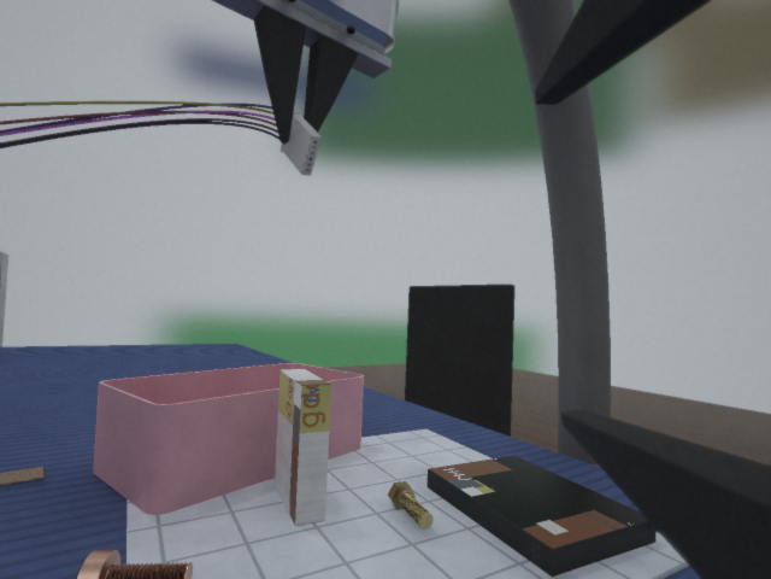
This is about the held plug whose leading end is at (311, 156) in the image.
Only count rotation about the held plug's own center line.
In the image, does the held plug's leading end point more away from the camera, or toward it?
toward

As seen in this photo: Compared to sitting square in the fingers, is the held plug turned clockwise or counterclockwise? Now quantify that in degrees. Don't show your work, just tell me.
counterclockwise, 7°

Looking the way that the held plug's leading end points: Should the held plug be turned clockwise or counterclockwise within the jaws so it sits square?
counterclockwise
